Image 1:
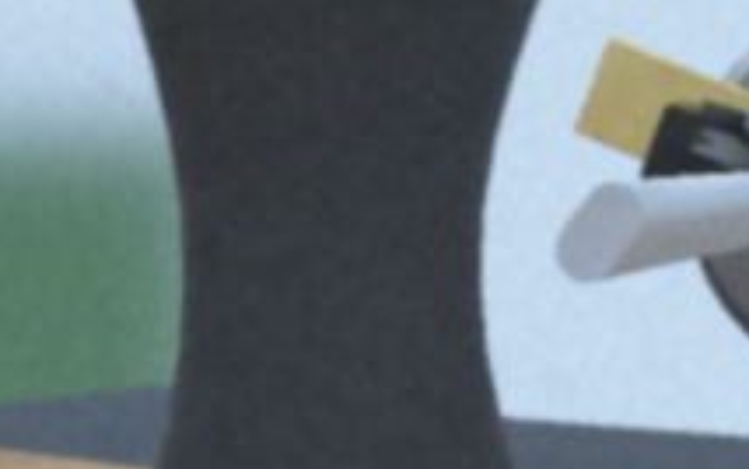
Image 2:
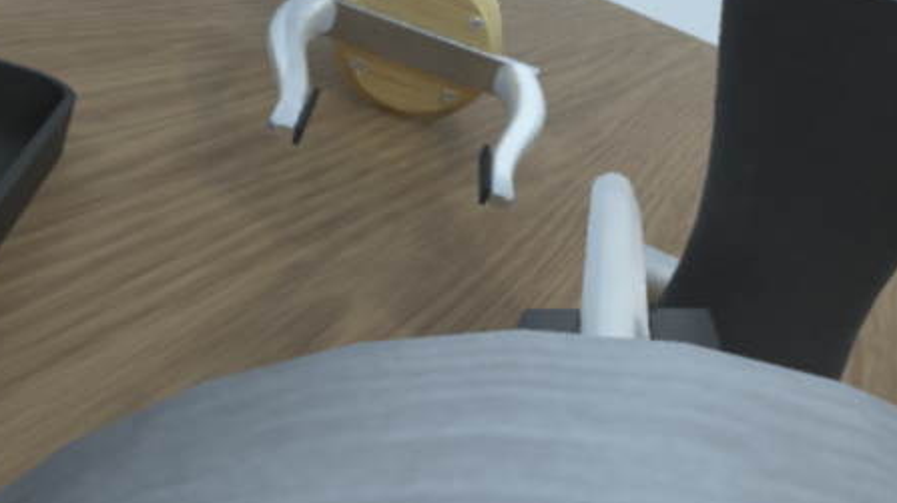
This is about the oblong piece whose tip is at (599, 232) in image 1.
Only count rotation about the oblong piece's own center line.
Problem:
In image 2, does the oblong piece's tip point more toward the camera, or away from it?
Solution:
away

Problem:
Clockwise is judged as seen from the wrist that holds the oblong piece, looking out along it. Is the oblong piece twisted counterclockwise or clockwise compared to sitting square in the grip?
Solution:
counterclockwise

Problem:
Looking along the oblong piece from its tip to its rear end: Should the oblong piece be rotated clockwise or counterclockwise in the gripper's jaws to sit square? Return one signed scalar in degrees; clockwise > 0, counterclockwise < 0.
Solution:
-18

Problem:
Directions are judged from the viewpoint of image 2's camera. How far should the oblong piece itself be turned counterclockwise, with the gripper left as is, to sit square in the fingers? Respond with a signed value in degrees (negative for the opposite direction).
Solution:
-18
